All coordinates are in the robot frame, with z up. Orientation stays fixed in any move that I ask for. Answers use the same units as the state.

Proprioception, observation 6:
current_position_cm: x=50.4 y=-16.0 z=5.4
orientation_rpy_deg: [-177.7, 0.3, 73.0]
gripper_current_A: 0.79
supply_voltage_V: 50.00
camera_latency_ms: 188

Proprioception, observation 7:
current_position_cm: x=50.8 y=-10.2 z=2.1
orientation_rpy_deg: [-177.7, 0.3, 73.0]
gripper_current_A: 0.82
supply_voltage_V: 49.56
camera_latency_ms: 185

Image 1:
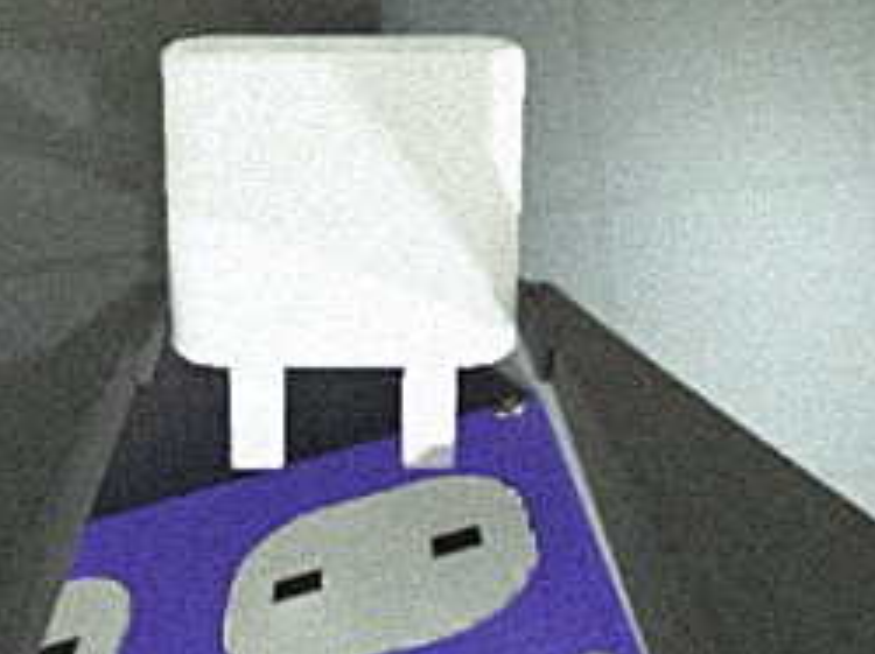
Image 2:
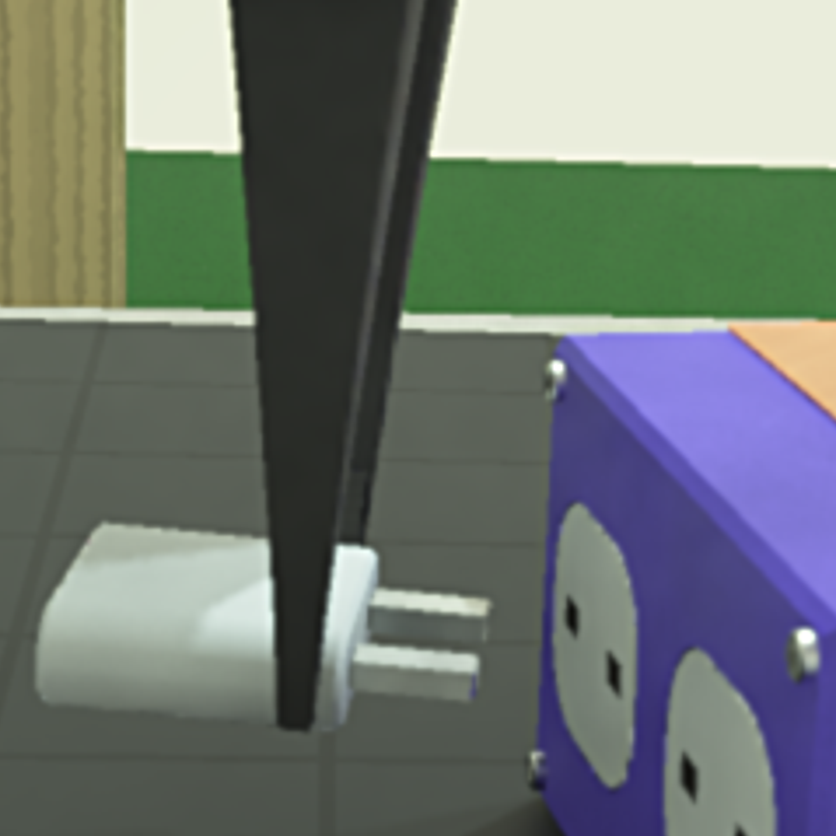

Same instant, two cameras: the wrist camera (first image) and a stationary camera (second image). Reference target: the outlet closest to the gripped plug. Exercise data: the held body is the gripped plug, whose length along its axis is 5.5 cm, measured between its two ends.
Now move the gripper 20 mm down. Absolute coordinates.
x=50.8 y=-10.2 z=0.1
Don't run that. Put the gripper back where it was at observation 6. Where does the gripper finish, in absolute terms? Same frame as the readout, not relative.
x=50.4 y=-16.0 z=5.4
